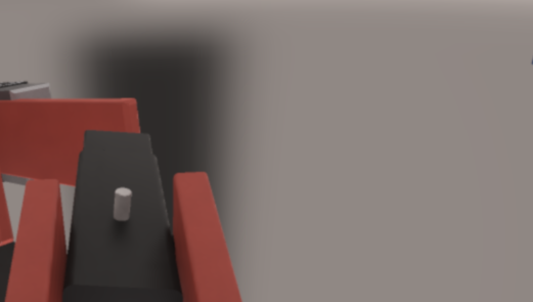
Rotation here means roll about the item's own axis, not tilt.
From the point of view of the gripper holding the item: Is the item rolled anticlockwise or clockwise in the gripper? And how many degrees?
7° clockwise
